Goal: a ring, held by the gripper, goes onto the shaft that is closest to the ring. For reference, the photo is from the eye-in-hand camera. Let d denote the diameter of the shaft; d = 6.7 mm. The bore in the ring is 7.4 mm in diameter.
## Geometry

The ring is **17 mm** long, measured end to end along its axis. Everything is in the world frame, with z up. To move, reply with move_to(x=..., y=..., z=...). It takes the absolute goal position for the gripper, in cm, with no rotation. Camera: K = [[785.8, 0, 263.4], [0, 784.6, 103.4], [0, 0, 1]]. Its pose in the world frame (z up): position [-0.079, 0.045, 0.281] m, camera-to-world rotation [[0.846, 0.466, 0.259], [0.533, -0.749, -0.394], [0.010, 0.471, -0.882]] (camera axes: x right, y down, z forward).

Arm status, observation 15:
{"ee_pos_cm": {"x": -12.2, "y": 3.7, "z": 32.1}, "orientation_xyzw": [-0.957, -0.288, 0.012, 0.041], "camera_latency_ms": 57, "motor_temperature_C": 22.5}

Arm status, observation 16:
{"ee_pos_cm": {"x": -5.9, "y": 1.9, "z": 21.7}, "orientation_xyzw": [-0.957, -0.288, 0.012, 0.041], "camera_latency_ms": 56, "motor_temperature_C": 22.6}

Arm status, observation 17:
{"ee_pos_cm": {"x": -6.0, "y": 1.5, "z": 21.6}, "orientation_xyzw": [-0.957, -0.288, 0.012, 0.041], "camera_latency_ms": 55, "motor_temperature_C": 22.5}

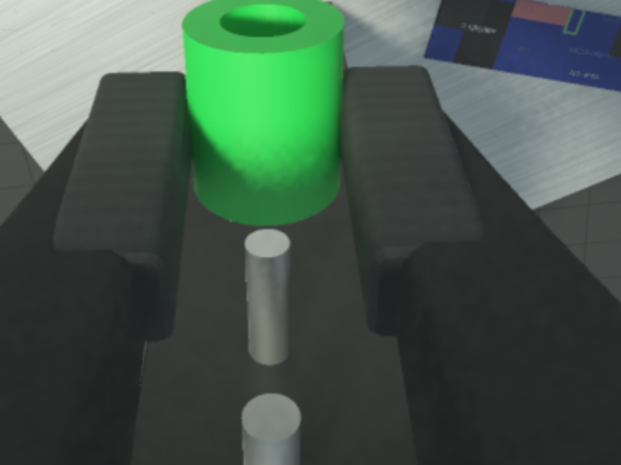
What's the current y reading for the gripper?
1.5 cm
